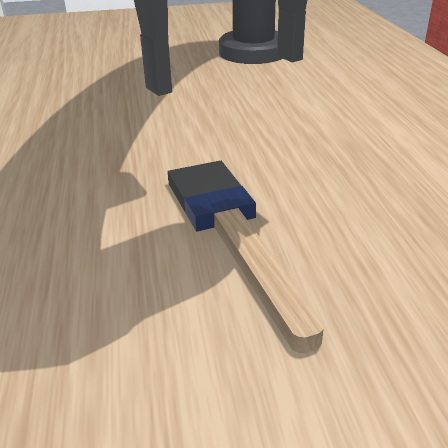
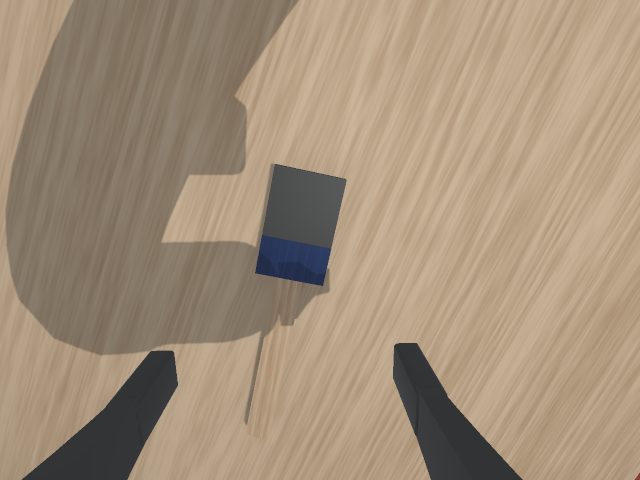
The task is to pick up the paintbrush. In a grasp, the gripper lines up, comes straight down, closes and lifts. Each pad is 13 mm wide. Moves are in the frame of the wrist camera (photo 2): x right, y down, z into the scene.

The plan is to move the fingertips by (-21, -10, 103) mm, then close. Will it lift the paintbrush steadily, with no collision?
Yes

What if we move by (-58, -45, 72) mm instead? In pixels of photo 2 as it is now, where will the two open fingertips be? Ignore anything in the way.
(129, 248) and (271, 244)

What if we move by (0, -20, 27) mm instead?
(200, 304) and (381, 299)
